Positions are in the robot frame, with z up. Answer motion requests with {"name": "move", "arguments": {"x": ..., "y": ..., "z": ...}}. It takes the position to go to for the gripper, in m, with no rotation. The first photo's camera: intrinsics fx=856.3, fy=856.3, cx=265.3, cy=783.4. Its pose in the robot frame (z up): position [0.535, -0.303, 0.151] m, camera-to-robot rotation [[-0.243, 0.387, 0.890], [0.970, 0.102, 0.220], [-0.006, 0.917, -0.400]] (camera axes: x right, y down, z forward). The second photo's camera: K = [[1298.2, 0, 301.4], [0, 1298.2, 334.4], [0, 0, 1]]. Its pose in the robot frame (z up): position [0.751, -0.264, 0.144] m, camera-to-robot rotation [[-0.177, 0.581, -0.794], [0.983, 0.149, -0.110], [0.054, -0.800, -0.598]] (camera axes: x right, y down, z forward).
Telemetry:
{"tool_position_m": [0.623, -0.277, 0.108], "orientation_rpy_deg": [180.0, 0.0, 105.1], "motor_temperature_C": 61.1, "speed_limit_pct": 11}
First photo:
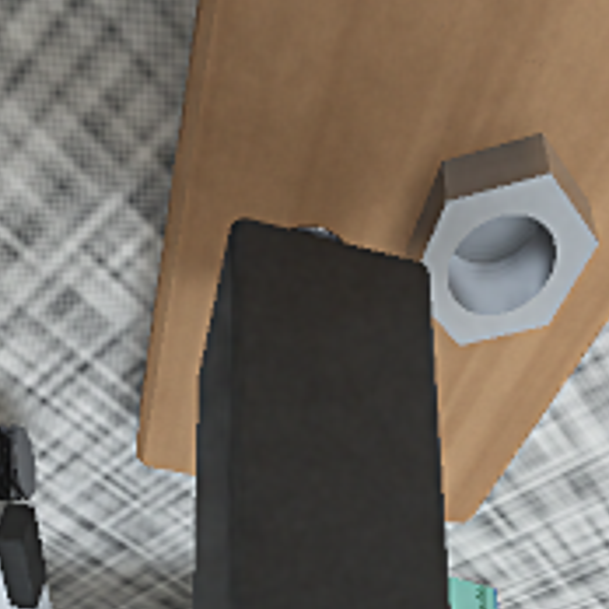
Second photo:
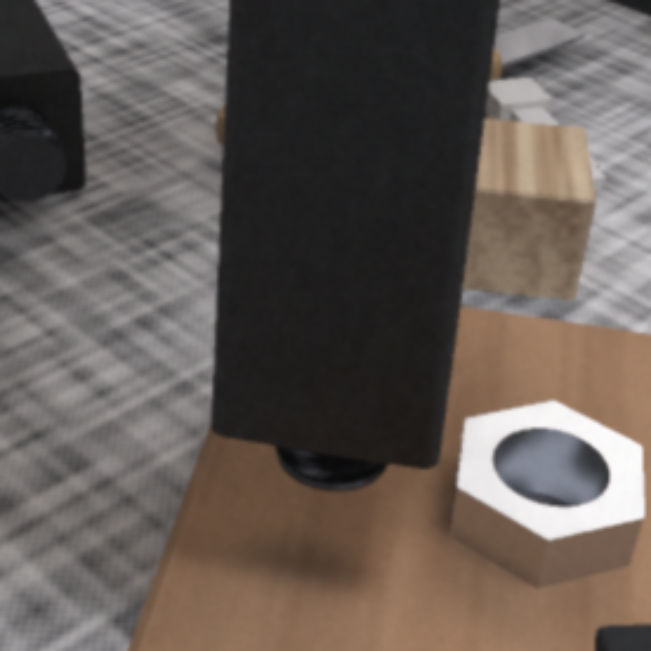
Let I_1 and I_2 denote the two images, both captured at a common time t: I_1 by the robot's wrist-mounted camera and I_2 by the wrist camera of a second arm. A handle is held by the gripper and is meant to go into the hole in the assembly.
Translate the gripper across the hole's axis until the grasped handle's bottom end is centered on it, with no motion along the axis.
{"name": "move", "arguments": {"x": 0.616, "y": -0.247, "z": 0.108}}
